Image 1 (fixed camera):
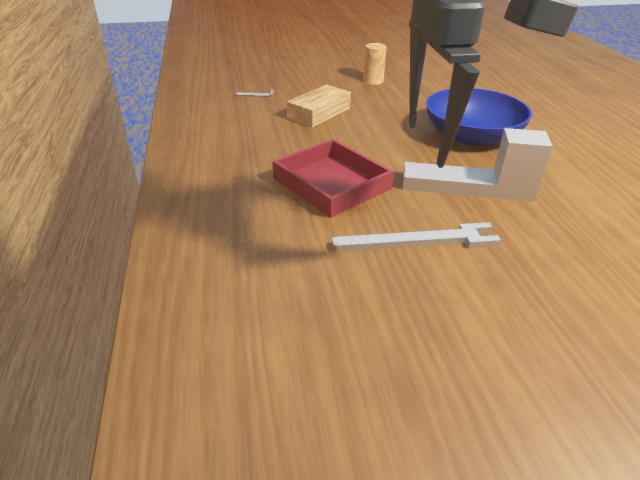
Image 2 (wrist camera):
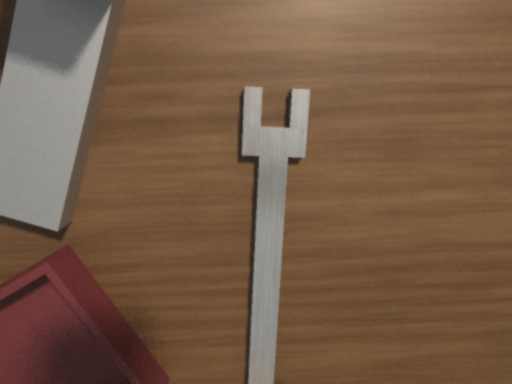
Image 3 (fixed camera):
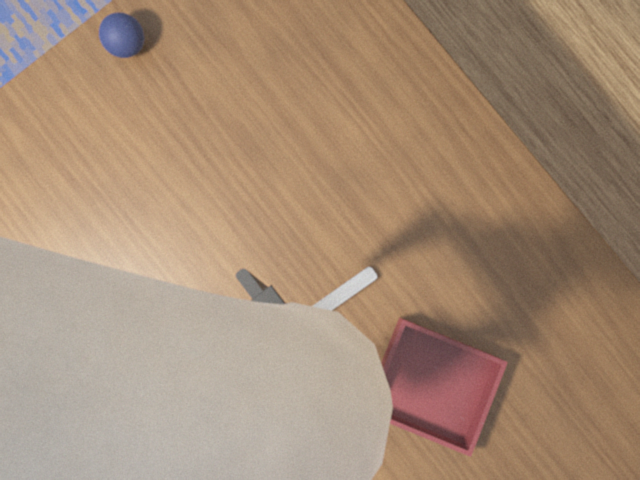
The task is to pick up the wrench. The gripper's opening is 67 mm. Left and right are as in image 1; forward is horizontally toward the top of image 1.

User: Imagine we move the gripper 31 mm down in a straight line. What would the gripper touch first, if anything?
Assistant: Nothing
